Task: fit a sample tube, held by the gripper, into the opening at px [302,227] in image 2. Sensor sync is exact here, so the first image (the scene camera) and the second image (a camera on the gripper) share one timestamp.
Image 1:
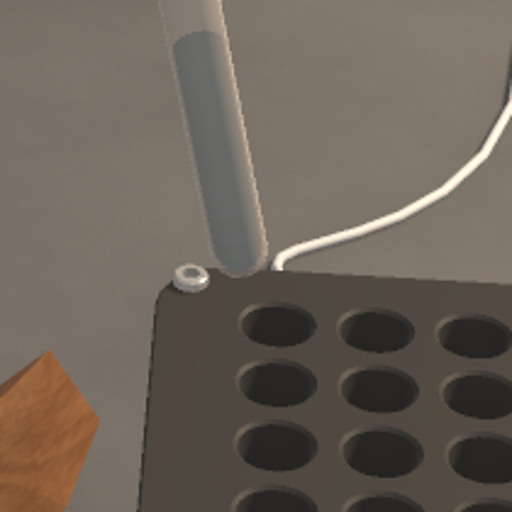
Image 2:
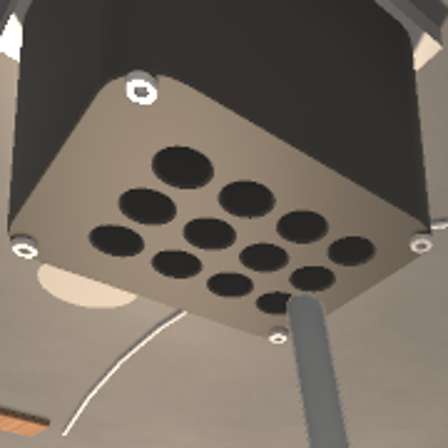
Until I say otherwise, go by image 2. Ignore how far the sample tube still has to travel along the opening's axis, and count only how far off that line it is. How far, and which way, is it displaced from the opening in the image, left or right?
1 mm left
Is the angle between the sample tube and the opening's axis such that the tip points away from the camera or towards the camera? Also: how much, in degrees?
away, 11°
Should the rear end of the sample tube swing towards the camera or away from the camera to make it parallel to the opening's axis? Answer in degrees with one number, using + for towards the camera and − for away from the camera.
-11
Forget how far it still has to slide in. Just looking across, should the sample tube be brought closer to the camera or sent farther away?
farther away
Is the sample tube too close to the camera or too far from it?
Too close
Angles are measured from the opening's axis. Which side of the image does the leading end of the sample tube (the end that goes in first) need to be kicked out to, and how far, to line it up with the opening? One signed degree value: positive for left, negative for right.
-6°
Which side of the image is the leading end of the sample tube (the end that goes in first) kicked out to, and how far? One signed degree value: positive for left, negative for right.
6°
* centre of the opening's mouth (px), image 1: (276, 382)
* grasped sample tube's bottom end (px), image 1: (242, 271)
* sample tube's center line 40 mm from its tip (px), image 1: (197, 44)
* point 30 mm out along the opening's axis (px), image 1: (288, 216)
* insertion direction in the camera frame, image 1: [-0.05, 0.92, 0.40]
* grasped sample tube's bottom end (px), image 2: (302, 296)
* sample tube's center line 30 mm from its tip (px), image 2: (323, 410)
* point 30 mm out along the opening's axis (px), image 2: (308, 341)
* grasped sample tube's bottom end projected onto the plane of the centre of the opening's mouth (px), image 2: (298, 203)
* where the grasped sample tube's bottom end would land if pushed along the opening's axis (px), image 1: (234, 403)
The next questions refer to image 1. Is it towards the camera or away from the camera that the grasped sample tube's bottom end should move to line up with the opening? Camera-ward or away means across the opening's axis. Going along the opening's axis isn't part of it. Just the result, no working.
away
